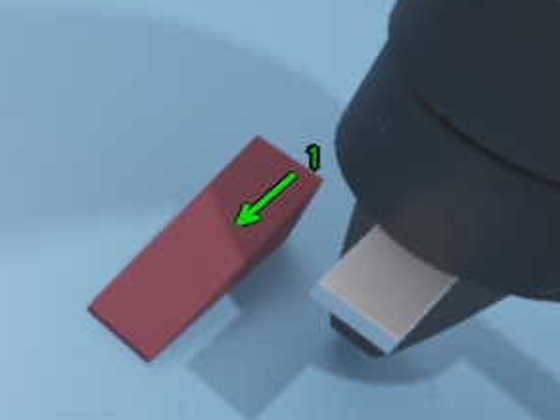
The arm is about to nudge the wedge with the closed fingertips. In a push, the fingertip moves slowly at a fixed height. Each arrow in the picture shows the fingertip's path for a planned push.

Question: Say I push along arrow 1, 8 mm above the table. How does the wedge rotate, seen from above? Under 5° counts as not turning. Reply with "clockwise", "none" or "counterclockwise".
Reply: none
